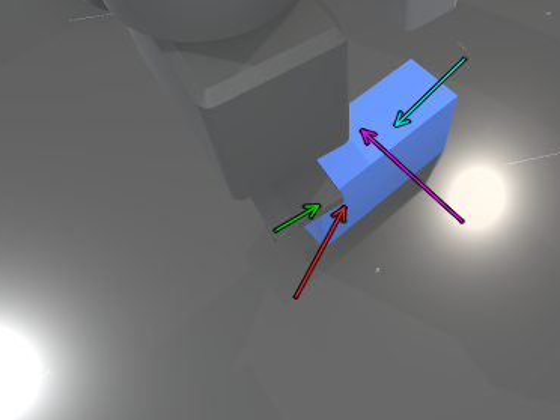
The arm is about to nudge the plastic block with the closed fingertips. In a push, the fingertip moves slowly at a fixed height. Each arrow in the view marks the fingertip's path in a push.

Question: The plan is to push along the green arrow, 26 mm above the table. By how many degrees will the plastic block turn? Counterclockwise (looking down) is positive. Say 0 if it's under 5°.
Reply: 0
